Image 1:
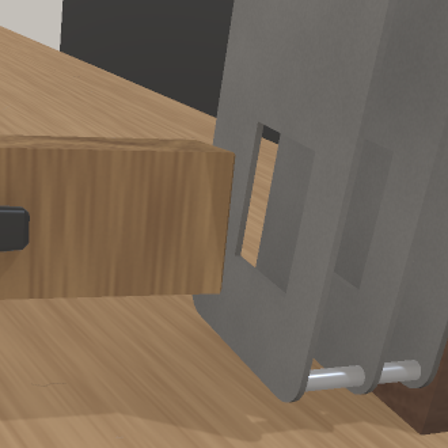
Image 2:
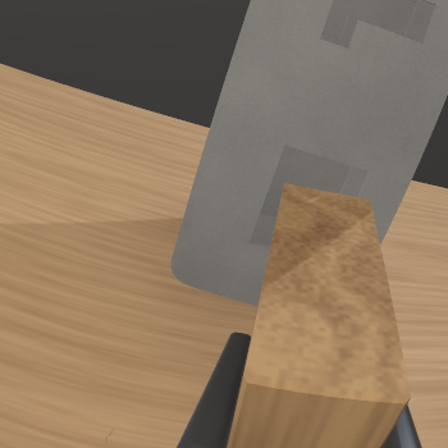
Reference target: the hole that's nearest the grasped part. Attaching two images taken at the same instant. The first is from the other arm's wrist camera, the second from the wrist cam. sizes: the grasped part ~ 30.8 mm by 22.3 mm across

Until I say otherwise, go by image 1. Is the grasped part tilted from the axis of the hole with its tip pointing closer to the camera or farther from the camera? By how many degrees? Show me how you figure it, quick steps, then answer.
Tip at (210, 214)
30 mm back along its center line: (82, 214)
If it were straight, that would be at (84, 217)
The difference has a component of 2.7 px farther from the camera
At about 1.4 px/mm, that's 2.7 / 1.4 = 1.9 mm
Its rear end leans asin(1.9 / 30) = 4° that way, so its tip points closer to the camera
=> 4° closer

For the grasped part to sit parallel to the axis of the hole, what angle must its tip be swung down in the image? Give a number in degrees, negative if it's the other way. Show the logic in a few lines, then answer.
Tip at (210, 214)
30 mm back along its center line: (82, 214)
If it were straight, that would be at (84, 217)
The difference has a component of 3.1 px up in the image
At about 4.65 px/mm, that's 3.1 / 4.65 = 0.7 mm
Its rear end leans asin(0.7 / 30) = 1° that way, so its tip points down in the image
=> -1

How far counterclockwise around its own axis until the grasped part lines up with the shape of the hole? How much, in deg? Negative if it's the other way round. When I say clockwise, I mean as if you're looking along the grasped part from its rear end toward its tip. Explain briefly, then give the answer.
Across its tip, its midline runs from (204, 277) to (216, 148)
Matched to the hole, that would run from (200, 274) to (219, 150)
So it's rolled about 8° counterclockwise
=> -8

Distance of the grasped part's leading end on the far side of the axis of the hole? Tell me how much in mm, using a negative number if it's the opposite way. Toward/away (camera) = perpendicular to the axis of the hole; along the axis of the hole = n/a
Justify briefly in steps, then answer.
Image 1: tip at (210, 214), hole at (271, 208)
Image 2: tip at (314, 241), hole at (307, 209)
Let g be the gap along the axis, d the offset away from image 1's camera, and s the offset downward in image 1
s ≈ 1.0 mm
In image 1 it looks 13.7 mm out along the axis: 0.86 g + 0.51 d = 13.7
In image 2 it looks 1.2 mm across the axis (right is positive): -1.0 d - 0.06 s = 1.2
Solving: g = 16.7 mm, d = -1.3 mm
=> -1.3

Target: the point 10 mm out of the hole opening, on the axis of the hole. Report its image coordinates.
(233, 209)

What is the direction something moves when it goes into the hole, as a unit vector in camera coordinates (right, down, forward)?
[0.94, -0.07, 0.32]

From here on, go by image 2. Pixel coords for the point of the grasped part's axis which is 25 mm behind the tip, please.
(312, 297)

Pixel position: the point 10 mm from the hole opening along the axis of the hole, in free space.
(309, 226)

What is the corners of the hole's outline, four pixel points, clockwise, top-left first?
(284, 145), (370, 171), (327, 265), (248, 243)

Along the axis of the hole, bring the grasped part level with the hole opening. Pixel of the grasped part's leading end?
(312, 212)

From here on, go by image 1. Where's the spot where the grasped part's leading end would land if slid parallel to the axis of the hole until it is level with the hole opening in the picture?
(274, 213)

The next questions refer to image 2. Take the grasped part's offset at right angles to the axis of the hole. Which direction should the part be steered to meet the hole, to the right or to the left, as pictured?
It should be steered to the left.

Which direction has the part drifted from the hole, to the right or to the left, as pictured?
It has drifted to the right.
